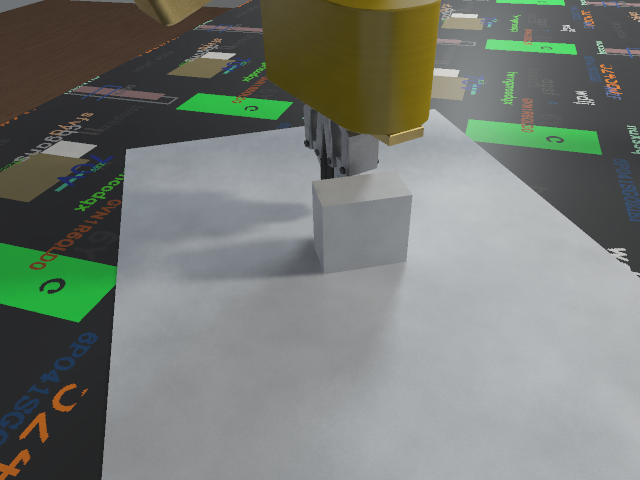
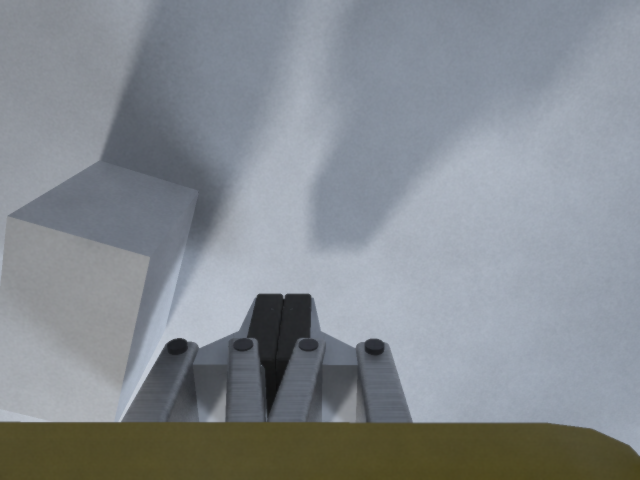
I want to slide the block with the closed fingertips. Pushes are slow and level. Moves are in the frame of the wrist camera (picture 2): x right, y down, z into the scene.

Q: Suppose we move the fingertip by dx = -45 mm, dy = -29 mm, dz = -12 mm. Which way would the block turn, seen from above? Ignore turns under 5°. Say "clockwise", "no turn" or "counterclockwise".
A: counterclockwise

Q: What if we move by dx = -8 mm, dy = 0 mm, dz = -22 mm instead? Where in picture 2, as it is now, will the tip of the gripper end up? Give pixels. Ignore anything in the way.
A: (247, 339)
